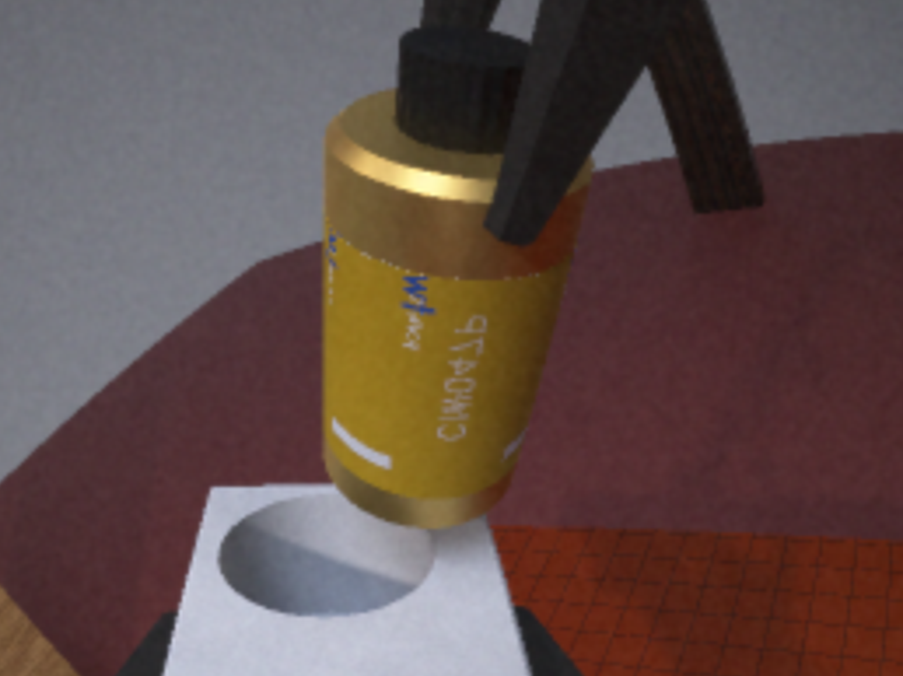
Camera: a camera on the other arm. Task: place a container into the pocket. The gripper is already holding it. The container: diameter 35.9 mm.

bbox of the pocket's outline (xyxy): [217, 494, 435, 617]

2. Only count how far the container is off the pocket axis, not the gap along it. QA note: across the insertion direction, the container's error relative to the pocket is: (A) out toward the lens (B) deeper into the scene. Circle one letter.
B

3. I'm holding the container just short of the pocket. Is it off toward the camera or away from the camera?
It's off away from the camera.
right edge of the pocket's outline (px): (434, 550)
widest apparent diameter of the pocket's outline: 217 px
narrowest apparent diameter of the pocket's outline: 122 px

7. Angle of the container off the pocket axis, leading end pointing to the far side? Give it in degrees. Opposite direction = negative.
+20

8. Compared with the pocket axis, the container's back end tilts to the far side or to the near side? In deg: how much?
near side, 20 degrees

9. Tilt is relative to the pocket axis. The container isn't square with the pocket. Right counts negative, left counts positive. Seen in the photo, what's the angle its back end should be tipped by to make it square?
2°

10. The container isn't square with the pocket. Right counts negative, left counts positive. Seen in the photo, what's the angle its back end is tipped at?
-2°
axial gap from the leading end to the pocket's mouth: 14.4 mm
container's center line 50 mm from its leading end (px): (449, 231)
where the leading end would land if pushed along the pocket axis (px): (415, 523)
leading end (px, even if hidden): (418, 459)
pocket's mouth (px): (326, 548)
